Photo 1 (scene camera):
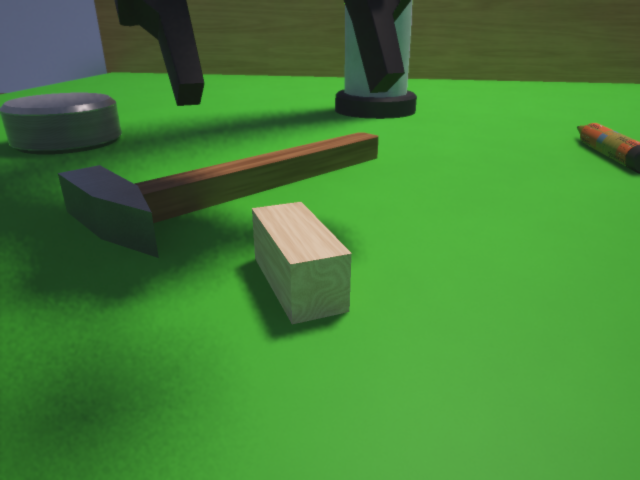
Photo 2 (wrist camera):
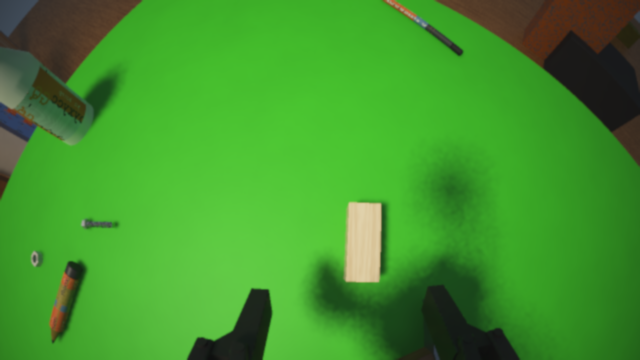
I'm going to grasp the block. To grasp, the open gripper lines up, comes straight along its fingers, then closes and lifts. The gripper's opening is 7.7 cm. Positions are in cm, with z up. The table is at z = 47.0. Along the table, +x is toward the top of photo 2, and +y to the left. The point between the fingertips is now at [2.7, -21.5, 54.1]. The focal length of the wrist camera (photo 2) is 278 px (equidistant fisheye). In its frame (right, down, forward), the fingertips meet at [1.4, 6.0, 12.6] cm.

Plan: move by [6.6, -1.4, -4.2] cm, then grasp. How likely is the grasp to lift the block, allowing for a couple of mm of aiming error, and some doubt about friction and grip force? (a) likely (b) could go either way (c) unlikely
c

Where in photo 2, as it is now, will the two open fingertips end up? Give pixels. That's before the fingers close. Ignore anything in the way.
[306, 192] and [418, 192]

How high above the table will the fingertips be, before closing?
2.9 cm

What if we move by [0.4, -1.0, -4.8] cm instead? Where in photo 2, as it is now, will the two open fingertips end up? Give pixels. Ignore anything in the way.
[299, 286] and [413, 283]
